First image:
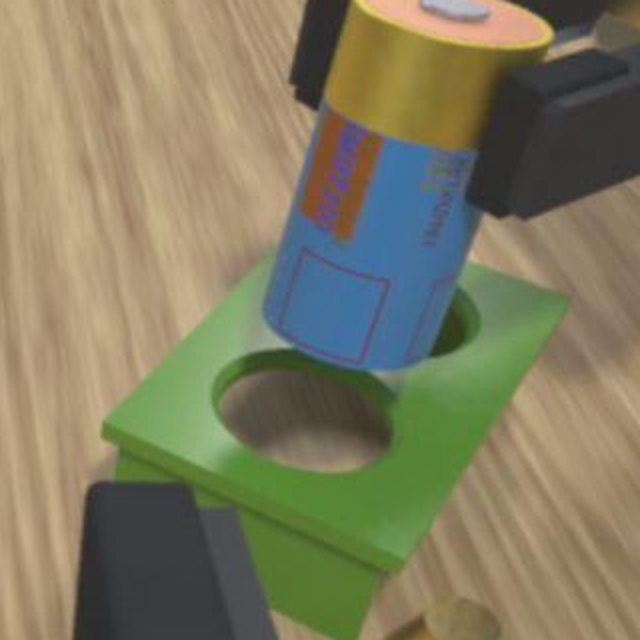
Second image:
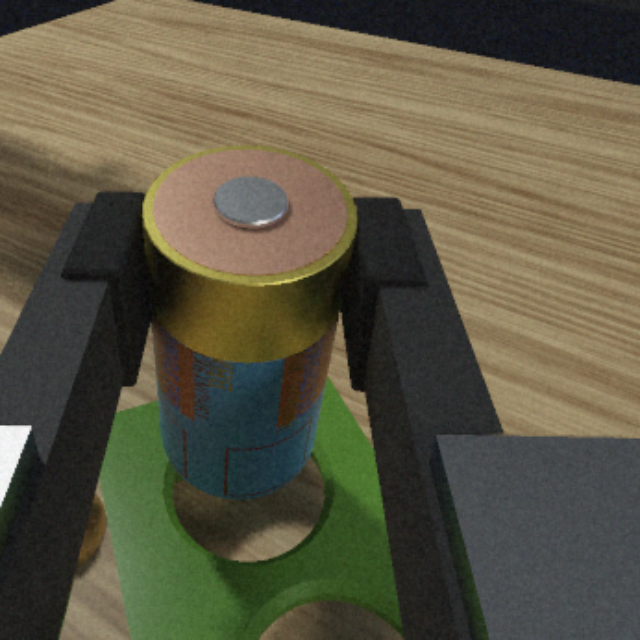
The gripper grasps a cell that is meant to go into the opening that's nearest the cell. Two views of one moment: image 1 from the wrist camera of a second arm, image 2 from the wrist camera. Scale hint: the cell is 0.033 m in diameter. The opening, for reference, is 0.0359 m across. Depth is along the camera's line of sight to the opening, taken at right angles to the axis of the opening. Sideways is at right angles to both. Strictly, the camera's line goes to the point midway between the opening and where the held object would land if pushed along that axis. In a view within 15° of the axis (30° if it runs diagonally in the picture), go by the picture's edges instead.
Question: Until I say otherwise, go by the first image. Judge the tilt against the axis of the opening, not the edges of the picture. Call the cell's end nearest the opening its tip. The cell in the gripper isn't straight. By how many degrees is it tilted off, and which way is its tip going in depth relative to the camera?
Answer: 6.9°, tip toward the camera
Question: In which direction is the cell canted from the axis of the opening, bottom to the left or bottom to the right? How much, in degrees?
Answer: left, 2.4 deg
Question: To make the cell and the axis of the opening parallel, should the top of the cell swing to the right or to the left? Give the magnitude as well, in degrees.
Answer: left, 2.4 deg
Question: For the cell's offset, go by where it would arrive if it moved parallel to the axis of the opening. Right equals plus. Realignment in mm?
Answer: -2.6 mm
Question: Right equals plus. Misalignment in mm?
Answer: 2.6 mm
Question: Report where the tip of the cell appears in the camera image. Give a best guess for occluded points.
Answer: x=344, y=326
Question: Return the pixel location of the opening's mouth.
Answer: x=307, y=406
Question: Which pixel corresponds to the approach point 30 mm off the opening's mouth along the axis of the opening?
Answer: x=342, y=285
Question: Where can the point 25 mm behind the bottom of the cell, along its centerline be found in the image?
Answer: x=385, y=208
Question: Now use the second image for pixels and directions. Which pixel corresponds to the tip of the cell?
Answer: x=238, y=423
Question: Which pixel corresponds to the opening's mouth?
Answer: x=249, y=478
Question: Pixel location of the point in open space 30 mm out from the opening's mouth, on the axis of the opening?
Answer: x=249, y=390
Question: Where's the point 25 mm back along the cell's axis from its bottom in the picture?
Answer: x=242, y=350
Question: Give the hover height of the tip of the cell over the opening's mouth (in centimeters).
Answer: 2.14 cm
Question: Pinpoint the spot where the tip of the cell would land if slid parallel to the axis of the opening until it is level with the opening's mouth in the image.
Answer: x=239, y=483
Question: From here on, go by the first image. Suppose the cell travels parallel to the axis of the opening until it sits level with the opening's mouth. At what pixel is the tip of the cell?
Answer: x=320, y=410
